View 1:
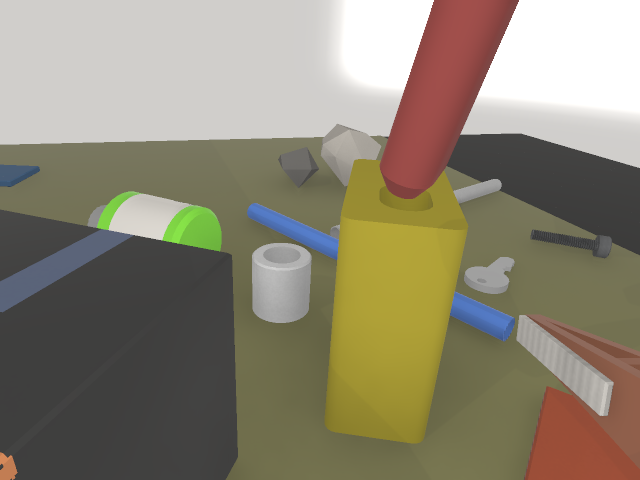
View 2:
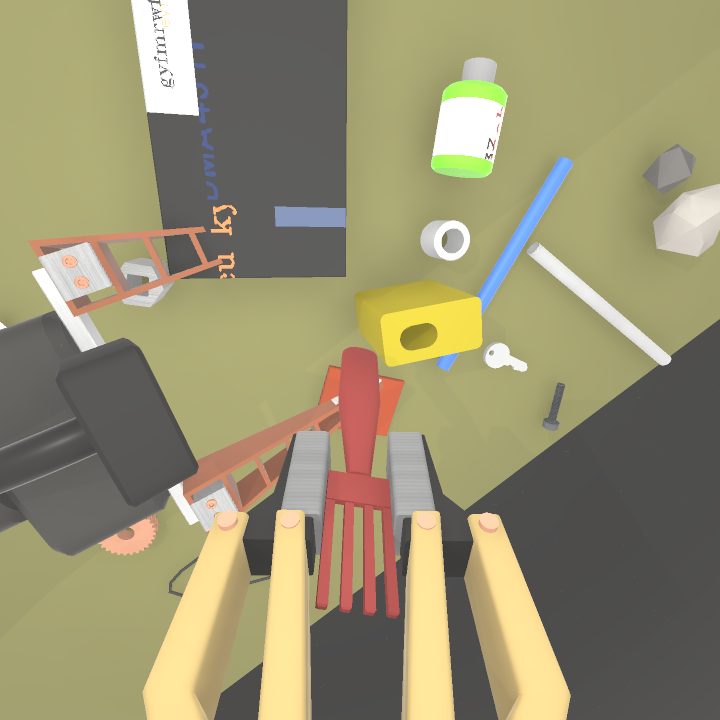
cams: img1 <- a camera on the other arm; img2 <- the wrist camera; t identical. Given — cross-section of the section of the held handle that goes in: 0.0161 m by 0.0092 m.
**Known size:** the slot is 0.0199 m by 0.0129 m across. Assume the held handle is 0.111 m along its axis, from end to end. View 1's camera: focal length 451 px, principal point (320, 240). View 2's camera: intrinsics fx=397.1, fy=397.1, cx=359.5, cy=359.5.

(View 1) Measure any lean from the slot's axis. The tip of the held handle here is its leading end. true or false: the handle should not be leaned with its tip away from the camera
true
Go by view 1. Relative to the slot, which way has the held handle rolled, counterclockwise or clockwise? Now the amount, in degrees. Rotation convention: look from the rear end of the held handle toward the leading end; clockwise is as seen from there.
20 degrees clockwise
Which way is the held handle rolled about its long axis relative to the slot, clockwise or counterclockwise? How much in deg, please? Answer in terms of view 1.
20 degrees clockwise
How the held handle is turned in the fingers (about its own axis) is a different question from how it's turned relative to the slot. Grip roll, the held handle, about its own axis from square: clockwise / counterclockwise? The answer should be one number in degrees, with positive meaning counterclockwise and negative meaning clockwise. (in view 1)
-12
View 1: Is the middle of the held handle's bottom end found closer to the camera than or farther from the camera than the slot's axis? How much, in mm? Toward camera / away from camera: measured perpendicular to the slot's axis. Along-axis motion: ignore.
33 mm closer
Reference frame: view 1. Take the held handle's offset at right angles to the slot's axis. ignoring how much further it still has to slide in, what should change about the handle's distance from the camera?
make it farther
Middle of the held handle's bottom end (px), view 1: (406, 184)
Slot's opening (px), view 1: (405, 196)
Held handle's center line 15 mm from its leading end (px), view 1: (438, 102)
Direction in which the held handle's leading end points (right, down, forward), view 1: [-0.20, 0.75, 0.63]
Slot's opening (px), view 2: (419, 336)
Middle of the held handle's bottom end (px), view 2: (359, 352)
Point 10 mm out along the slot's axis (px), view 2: (426, 342)
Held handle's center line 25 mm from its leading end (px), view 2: (359, 384)
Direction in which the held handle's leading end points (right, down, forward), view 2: [0.00, -0.53, 0.85]
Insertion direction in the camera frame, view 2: [-0.22, -0.33, 0.92]
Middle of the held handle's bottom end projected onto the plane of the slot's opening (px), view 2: (353, 344)
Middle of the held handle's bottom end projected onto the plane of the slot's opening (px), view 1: (396, 253)
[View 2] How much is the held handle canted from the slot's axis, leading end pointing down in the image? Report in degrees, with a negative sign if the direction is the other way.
-12
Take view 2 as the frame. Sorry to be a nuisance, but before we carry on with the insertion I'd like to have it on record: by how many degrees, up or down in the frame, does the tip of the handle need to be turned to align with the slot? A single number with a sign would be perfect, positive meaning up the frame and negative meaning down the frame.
-12°
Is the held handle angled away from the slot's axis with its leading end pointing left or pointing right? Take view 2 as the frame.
Right
